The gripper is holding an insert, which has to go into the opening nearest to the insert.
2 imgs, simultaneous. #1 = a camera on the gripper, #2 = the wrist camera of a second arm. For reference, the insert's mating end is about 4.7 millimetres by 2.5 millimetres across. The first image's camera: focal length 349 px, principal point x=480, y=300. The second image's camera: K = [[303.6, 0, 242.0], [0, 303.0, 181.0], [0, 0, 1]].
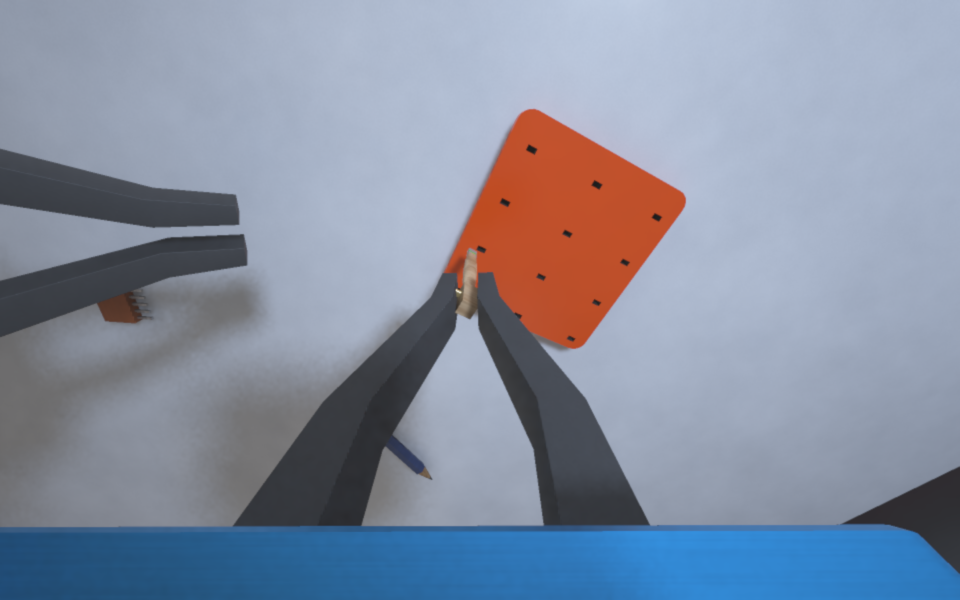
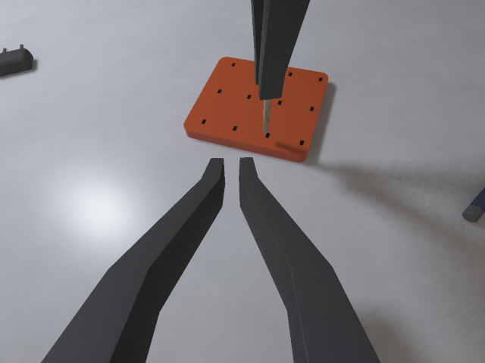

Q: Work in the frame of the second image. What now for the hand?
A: Swing the insert's rear end 2° left, pivoting on its tip. Twist it 4° counterclockwise, as seen from its rear end. Move the insert 1.7 mm right and 5.6 mm away from the camera. Then slide it straight in.
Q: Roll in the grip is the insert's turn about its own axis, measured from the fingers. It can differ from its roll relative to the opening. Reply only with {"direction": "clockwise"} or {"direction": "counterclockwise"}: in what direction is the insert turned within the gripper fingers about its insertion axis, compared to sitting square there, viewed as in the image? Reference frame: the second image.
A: {"direction": "clockwise"}
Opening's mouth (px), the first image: x=481, y=249
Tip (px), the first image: x=472, y=251
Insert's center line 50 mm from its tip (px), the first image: x=468, y=293
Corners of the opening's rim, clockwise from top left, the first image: x=478, y=245, x=486, y=249, x=484, y=253, x=476, y=249
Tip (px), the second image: x=265, y=131
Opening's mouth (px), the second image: x=267, y=135
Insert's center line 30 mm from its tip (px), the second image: x=267, y=104
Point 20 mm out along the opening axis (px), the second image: x=267, y=119
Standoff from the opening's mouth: 11.3 mm
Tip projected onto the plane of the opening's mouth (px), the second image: x=265, y=140
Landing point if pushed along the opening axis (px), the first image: x=472, y=245
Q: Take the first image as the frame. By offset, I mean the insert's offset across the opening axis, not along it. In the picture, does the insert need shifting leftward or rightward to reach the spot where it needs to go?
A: It needs shifting rightward.
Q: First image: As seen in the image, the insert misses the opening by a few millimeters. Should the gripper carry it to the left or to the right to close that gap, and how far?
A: To the right, 5.2 mm
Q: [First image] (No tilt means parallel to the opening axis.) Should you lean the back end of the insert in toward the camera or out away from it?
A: toward
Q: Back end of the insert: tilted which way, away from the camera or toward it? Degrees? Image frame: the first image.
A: Away from the camera, 2°
